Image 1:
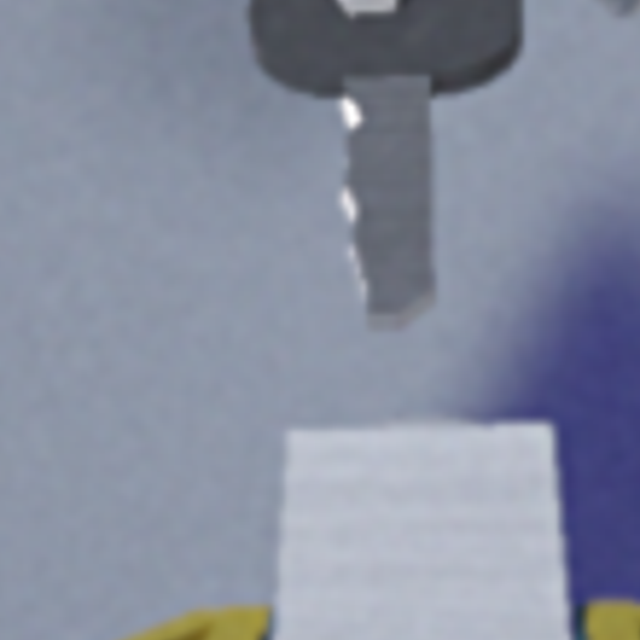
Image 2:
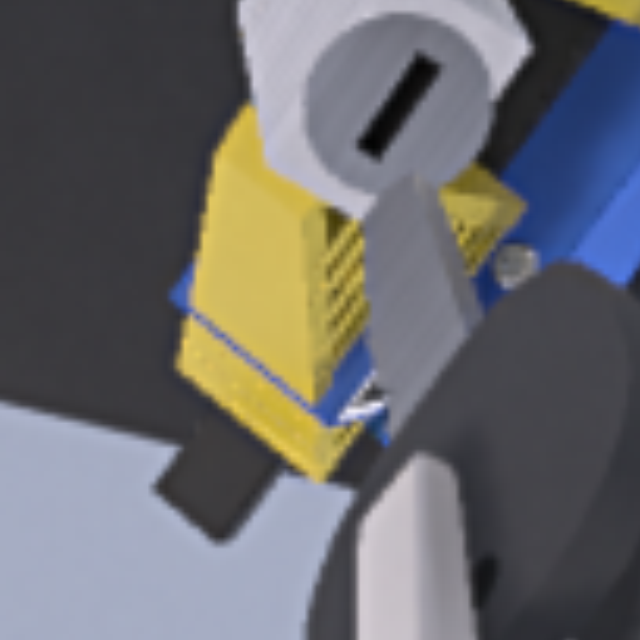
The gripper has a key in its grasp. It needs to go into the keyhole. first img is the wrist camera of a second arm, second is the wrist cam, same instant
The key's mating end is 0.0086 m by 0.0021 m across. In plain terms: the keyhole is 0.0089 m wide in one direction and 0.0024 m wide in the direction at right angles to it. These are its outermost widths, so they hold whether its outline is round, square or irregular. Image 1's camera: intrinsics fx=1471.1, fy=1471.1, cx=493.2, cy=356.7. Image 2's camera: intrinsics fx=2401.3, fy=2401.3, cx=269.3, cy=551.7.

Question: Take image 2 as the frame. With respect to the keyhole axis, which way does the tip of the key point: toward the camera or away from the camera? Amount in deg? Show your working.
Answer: If it were straight, the key would be seen about 22° from end-on
It's seen about 22° from end-on
Its tail end leans 22 - 22 = 0°
So: 0 degrees
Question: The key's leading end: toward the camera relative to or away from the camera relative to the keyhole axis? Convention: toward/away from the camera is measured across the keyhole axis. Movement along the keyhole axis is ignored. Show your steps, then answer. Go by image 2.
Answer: Image 2: tip at (384, 213), keyhole at (398, 107)
Image 1: tip at (383, 323), keyhole at (422, 480)
Let g be the gap along the axis, d the offset away from image 2's camera, and s the offset to the right in image 2
s ≈ -3.4 mm
In image 2 it looks 6.6 mm out along the axis: 0.34 g + 0.94 d + 0.03 s = 6.6
In image 1 it looks 12.8 mm out along the axis: 0.79 g + 0.47 d + 0.39 s = 12.8
Solving: g = 17.4 mm, d = 0.8 mm
So: away
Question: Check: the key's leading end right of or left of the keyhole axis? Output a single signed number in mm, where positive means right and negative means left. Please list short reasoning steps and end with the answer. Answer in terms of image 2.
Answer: Tip at (384, 213), keyhole at (398, 107)
Gap along the axis ≈ 17.5 mm
Pushed straight in, it lands at (359, 130)
Its miss has a component of 44.5 px left
Scale that way ≈ 13.22 px/mm
Offset = 44.5 / 13.22 = 3.4 mm
So: -3.4
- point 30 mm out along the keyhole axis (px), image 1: (419, 206)
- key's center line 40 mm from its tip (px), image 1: (387, 35)
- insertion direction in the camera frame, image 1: [0.04, 0.74, -0.68]
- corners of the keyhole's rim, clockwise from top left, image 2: (418, 50), (444, 67), (378, 162), (352, 146)
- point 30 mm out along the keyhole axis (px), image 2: (450, 256)
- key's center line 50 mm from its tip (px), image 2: (488, 564)
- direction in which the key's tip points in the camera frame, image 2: [-0.07, -0.49, 0.87]
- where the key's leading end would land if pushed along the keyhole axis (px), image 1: (380, 493)
